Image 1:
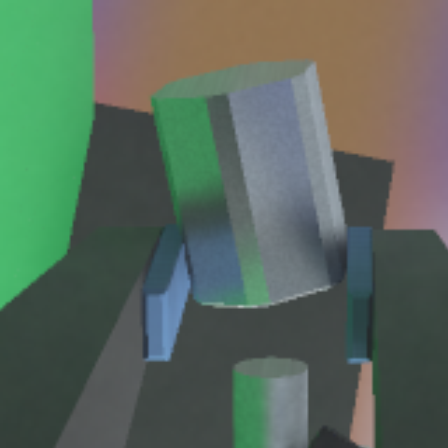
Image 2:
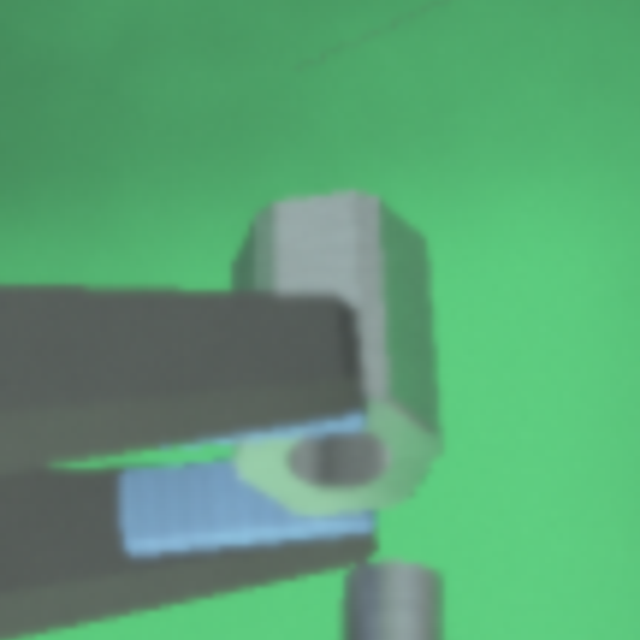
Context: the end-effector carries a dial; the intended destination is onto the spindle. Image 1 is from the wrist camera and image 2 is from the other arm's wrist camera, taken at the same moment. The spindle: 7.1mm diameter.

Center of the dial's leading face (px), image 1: [274, 282]
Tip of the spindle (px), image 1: [271, 367]
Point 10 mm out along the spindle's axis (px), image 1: [271, 264]
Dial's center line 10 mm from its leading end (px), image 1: [253, 177]
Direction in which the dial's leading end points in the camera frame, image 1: [0.17, 0.94, 0.30]
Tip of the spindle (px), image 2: [393, 581]
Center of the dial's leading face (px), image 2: [339, 459]
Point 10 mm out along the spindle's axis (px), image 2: [395, 452]
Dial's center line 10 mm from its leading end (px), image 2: [334, 350]
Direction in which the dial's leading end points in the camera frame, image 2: [0.06, 0.83, -0.56]
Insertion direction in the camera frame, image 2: [0.00, 0.92, -0.40]
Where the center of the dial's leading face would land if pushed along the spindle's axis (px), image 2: [335, 578]
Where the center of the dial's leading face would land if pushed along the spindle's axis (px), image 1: [274, 379]

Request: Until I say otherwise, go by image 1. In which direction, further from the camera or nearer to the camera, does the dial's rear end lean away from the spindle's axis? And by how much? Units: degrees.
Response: 3 degrees nearer

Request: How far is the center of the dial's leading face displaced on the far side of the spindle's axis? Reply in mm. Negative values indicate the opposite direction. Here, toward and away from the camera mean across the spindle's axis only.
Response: -4

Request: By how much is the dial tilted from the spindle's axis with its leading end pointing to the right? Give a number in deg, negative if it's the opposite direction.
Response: 11

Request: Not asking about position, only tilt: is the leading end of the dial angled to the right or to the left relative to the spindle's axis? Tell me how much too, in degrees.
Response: 11 degrees right
